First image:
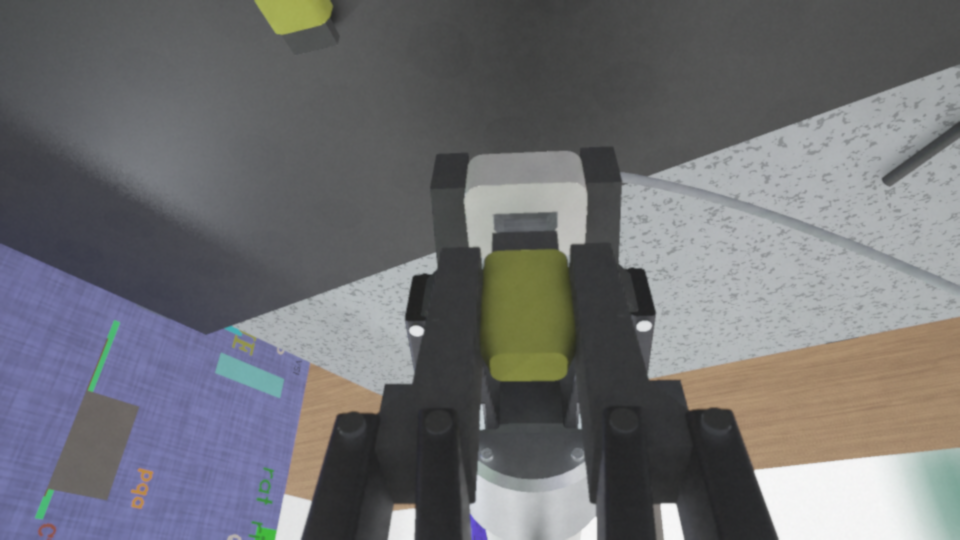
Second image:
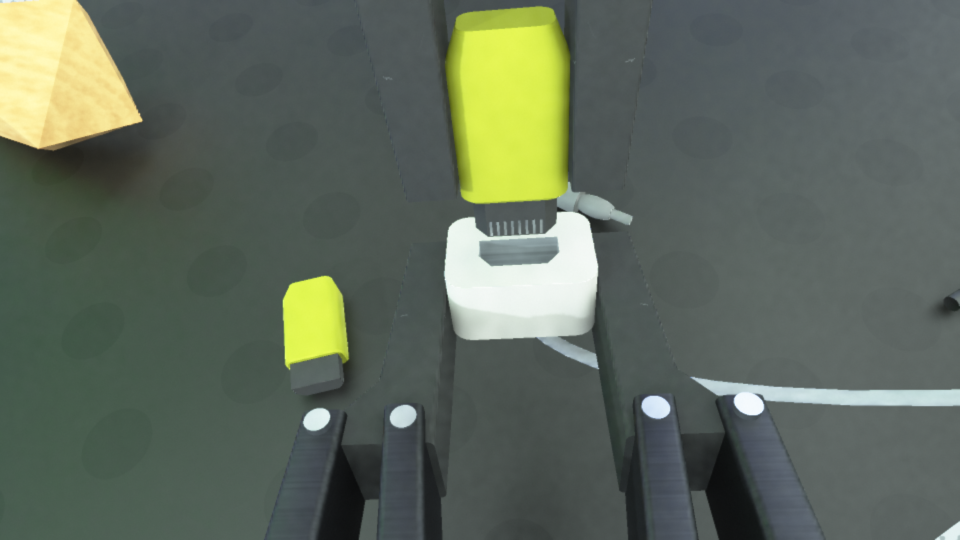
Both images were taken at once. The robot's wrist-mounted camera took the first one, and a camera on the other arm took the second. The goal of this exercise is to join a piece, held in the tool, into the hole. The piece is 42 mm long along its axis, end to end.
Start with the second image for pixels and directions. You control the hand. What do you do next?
It's lined up and straight, so push it straight in.
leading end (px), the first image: [524, 243]
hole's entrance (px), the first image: [525, 225]
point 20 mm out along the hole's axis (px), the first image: [526, 274]
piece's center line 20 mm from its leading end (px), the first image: [526, 295]
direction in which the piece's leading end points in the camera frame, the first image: [0.04, -0.66, 0.75]
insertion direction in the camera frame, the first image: [0.04, -0.66, 0.75]
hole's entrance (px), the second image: [518, 251]
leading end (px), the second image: [516, 224]
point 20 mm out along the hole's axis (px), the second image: [514, 173]
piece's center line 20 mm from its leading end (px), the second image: [511, 139]
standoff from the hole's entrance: 7.6 mm
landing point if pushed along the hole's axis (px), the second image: [517, 251]
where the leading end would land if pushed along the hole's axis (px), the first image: [524, 226]
